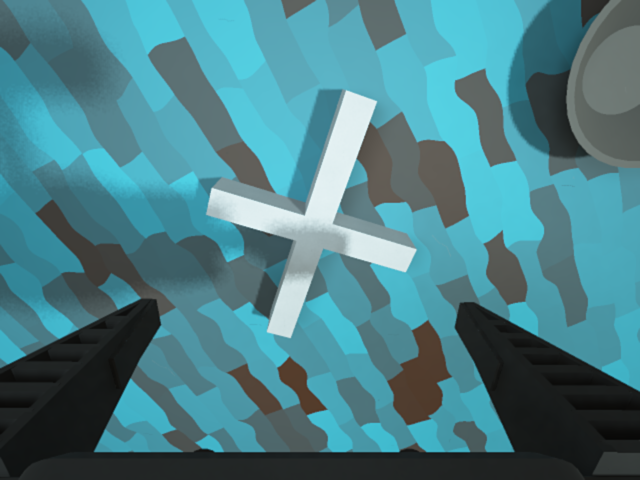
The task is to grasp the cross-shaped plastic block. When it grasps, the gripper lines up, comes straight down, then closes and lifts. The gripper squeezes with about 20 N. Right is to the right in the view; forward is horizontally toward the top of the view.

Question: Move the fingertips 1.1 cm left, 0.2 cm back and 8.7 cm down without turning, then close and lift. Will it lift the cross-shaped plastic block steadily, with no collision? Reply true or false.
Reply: false

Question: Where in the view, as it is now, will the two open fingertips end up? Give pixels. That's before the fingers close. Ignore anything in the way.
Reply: (199, 226) and (384, 229)

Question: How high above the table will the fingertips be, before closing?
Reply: 0.8 cm

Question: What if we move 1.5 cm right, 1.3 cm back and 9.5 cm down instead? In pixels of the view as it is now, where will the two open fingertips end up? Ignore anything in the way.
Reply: (246, 238) and (421, 241)

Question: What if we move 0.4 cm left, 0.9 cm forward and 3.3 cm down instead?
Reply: (175, 250) and (423, 254)

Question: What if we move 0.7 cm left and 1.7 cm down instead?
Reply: (159, 287) and (425, 291)

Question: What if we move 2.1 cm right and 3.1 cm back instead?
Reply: (226, 375) and (496, 376)

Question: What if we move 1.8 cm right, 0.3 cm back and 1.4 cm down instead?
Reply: (218, 298) and (486, 301)

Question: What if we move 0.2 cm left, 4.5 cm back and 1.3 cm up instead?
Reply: (162, 431) and (446, 432)
